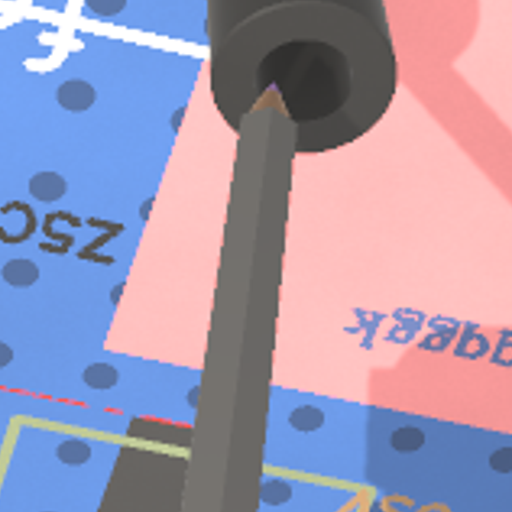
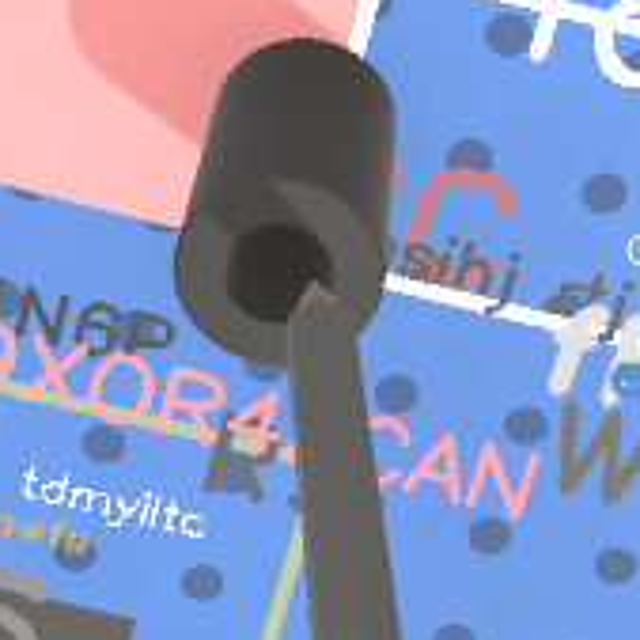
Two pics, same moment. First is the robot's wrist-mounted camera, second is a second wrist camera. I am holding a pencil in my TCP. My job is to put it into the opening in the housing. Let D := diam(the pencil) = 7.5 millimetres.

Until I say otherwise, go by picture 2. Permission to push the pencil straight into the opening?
Not yet. Swing the pencil's back end 8 deg left, pivoting on its leading end. Move the pencil 3.8 mm left. Then slide it straight in.
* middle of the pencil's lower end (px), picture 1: x=273, y=85
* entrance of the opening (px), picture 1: x=304, y=81
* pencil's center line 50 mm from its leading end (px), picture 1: x=233, y=397
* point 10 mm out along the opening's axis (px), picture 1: x=310, y=131
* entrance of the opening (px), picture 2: x=278, y=274
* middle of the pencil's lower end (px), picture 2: x=314, y=283
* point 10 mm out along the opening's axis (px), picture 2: x=270, y=325
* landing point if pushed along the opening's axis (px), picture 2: x=314, y=276
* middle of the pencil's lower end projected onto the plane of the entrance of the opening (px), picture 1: x=272, y=79
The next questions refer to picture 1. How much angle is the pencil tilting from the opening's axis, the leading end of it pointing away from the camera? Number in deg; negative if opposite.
1
